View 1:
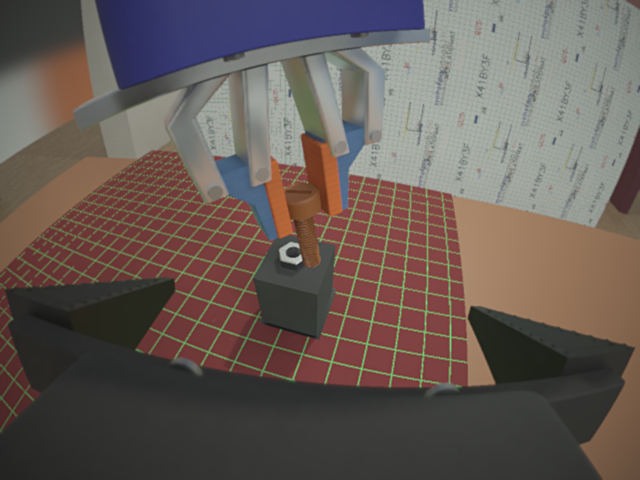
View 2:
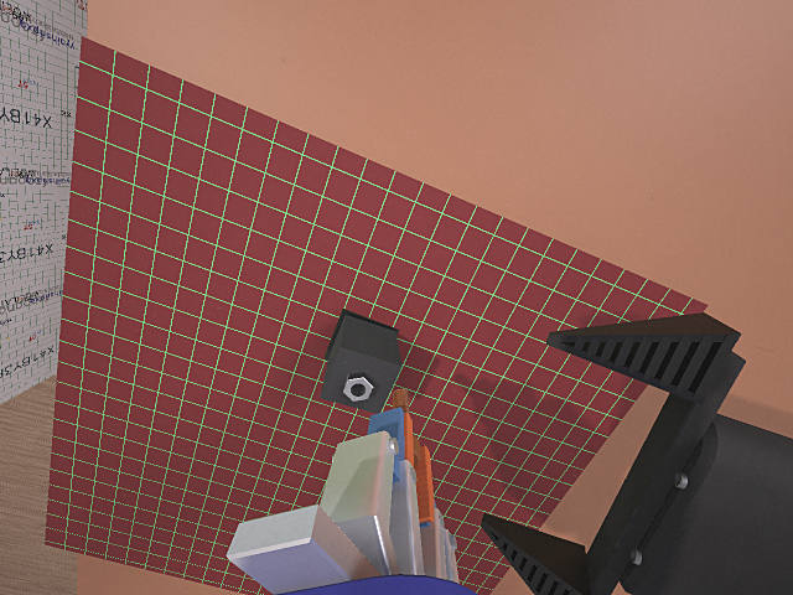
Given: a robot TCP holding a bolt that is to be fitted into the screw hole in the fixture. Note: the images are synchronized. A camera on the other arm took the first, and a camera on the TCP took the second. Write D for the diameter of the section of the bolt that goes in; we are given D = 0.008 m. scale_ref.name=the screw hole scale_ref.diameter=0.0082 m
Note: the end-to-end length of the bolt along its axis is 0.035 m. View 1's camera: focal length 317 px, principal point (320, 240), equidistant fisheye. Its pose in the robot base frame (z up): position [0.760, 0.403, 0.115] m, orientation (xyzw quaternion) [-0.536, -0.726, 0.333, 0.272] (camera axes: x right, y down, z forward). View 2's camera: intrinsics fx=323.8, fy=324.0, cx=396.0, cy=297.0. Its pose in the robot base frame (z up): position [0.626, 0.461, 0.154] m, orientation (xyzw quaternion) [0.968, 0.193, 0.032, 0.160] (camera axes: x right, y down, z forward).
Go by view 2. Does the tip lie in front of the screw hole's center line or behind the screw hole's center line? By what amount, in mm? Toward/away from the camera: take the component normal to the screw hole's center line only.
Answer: 7.1 mm in front
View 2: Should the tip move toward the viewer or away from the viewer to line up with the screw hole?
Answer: Away
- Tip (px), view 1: (311, 261)
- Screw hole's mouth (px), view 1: (293, 252)
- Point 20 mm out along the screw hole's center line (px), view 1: (291, 222)
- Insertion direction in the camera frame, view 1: [-0.01, 0.72, 0.70]
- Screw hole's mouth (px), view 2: (358, 390)
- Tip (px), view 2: (401, 394)
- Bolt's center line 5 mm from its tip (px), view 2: (401, 402)
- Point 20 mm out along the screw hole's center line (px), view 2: (357, 416)
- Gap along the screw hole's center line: 15.5 mm
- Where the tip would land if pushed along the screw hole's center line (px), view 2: (398, 375)
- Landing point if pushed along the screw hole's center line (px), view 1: (311, 283)
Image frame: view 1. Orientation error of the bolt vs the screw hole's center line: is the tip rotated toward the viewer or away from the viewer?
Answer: Toward
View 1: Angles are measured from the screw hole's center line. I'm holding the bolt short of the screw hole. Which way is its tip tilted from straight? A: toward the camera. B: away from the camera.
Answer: A
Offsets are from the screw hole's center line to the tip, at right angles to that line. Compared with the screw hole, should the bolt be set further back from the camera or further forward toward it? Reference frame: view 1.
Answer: Further back
